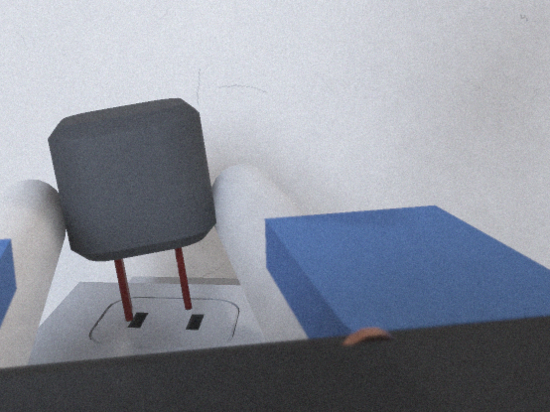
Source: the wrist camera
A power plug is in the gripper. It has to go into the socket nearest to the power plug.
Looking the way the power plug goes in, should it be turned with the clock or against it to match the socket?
With it
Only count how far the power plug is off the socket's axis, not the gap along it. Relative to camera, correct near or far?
Far
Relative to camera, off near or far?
Near
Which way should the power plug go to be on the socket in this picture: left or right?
right
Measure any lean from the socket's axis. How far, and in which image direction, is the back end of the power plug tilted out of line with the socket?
6.3° to the left
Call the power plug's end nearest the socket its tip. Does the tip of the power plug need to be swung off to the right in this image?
No.
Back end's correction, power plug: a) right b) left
a
